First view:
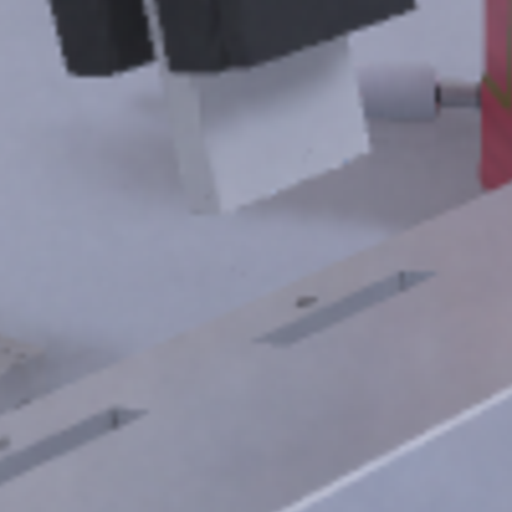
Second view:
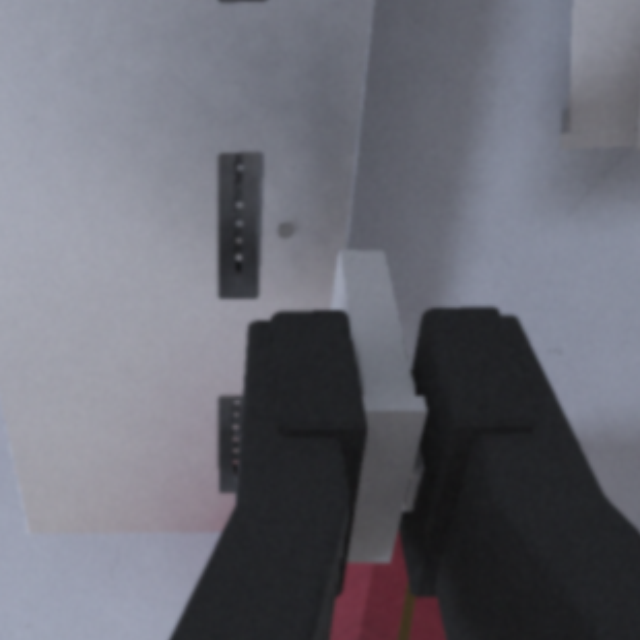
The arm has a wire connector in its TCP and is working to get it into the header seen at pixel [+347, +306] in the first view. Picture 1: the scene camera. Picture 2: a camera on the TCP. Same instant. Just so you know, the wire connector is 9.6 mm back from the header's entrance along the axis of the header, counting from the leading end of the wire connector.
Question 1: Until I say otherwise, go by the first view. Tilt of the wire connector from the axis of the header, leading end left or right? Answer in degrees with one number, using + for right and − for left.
0.4
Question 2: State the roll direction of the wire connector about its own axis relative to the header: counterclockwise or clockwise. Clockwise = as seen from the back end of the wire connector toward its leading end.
Clockwise
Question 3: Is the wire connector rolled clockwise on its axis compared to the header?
Yes
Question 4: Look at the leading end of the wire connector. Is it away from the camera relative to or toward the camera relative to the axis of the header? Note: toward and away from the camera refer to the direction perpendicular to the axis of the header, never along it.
Away
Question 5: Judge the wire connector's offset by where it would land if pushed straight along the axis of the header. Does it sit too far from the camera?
Yes.
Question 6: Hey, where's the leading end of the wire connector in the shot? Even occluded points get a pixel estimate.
[282, 183]
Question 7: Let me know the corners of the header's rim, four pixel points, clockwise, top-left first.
[248, 342], [401, 270], [441, 272], [288, 345]
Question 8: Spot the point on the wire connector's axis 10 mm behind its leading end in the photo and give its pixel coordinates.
[261, 84]
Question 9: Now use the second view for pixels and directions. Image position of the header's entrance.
[239, 230]
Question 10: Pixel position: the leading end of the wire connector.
[350, 322]
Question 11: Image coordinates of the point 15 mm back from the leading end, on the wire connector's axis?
[365, 413]
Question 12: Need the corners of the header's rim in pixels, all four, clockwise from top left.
[217, 152], [264, 151], [259, 299], [217, 299]
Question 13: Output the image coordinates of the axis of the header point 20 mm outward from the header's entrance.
[246, 342]
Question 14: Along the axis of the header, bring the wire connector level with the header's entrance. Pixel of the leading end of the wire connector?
[341, 271]
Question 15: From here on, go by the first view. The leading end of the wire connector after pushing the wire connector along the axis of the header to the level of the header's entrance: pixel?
[301, 278]
